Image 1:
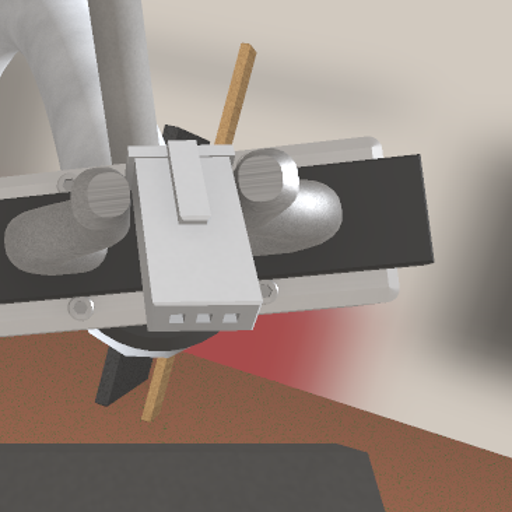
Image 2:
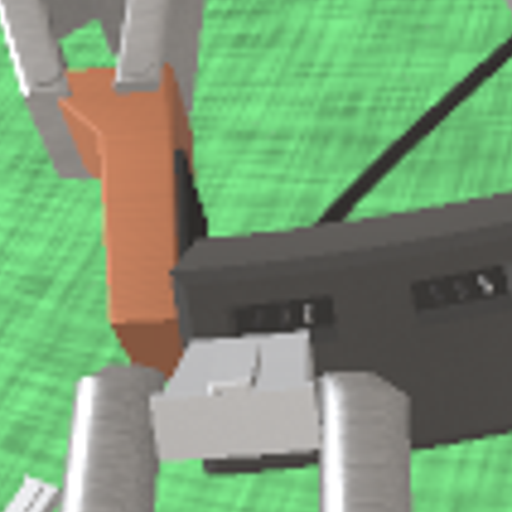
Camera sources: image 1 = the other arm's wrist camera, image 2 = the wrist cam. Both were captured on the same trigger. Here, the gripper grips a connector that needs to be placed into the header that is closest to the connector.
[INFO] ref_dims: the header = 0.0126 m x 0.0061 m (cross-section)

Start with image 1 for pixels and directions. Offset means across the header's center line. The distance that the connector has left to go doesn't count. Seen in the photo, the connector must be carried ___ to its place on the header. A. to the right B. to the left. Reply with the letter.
B
